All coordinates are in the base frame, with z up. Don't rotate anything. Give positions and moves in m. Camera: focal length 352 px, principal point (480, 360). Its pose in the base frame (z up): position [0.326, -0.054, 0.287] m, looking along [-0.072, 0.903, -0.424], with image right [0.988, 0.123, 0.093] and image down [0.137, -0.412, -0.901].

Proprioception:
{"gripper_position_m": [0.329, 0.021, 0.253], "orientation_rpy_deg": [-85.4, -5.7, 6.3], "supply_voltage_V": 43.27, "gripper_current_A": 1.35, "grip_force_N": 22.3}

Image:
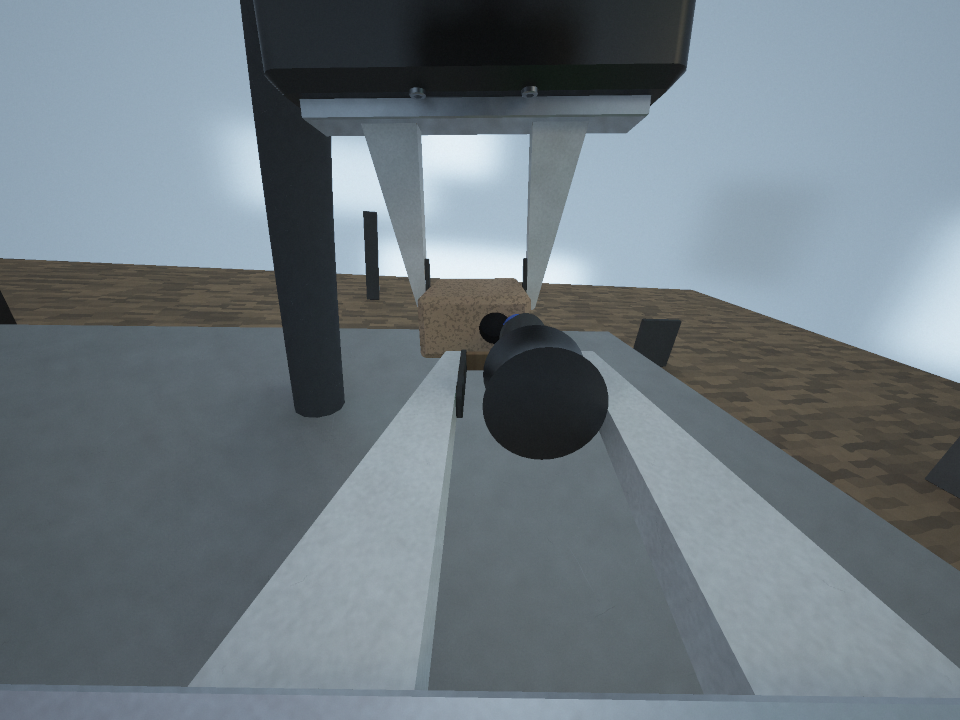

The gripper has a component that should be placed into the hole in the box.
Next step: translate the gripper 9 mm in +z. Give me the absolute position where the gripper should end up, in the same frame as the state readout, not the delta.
[0.329, 0.021, 0.262]
